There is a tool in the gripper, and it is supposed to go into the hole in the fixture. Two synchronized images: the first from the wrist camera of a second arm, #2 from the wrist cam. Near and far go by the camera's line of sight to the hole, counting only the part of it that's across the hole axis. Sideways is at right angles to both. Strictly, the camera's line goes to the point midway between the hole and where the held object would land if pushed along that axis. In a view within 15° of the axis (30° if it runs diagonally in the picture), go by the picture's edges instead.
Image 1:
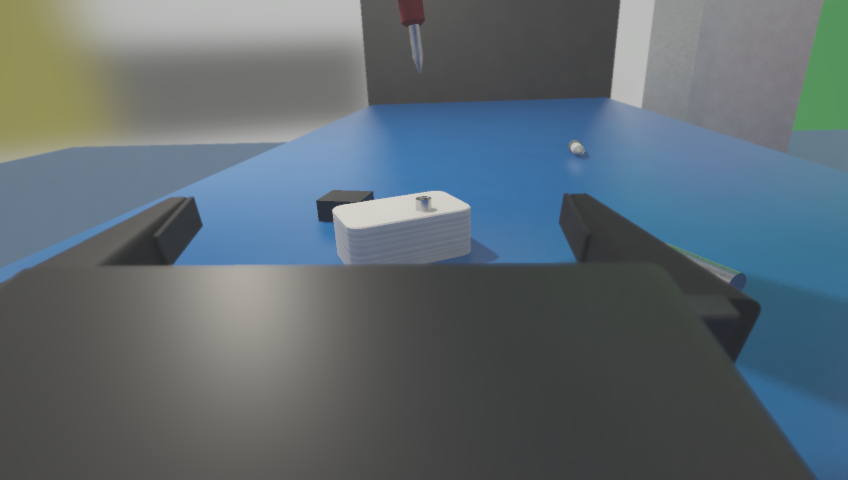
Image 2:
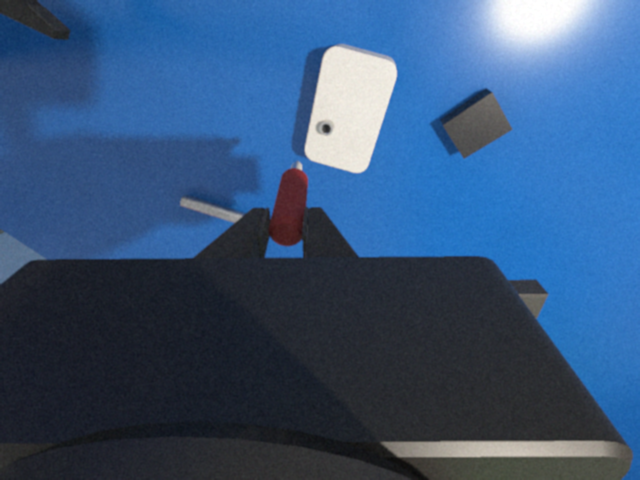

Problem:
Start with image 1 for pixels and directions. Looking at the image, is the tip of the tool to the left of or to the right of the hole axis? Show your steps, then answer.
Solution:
Tip at (420, 73), hole at (423, 198)
Gap along the axis ≈ 74.1 mm
Pushed straight in, it lands at (425, 200)
Its miss has a component of 2.0 px to the right
Scale that way ≈ 1.6 px/mm
Offset = 2.0 / 1.6 = 1.2 mm
Answer: right
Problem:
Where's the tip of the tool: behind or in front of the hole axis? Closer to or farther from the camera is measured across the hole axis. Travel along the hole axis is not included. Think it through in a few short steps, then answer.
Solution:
Image 1: tip at (420, 73), hole at (423, 198)
Image 2: tip at (297, 161), hole at (326, 128)
Let g be the gap along the axis, d the offset away from image 1's camera, and s the offset to the right in image 1
s ≈ 1.3 mm
In image 1 it looks 69.9 mm out along the axis: 0.96 g + 0.28 d = 69.9
In image 2 it looks -4.9 mm across the axis (right is positive): 0.99 d - 0.11 s = -4.9
Solving: g = 74.2 mm, d = -4.8 mm
Answer: in front
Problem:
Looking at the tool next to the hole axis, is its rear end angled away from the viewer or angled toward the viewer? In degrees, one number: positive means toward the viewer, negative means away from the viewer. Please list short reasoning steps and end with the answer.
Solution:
If it were straight, the tool would be seen about 89° from end-on
It's seen about 96° from end-on
Its rear end leans 96 - 89 = 7° away from the viewer, so its tip points toward the viewer
Answer: -7
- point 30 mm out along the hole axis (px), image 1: (421, 150)
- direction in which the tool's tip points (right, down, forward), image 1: [0.14, 0.96, 0.23]
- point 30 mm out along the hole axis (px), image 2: (319, 141)
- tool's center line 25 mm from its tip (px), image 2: (294, 179)
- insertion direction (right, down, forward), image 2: [0.17, -0.54, 0.82]
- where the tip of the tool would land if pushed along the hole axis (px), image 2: (320, 126)
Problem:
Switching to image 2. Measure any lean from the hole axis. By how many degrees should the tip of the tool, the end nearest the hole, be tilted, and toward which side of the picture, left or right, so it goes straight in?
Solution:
8° to the right
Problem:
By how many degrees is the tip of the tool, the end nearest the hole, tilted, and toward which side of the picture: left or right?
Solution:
8° to the left
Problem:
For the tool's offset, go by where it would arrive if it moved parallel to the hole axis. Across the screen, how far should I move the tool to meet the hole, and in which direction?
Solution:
4.8 mm to the right
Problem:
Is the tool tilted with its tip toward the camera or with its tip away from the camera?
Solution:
It's tilted 5° with its tip away from the camera.
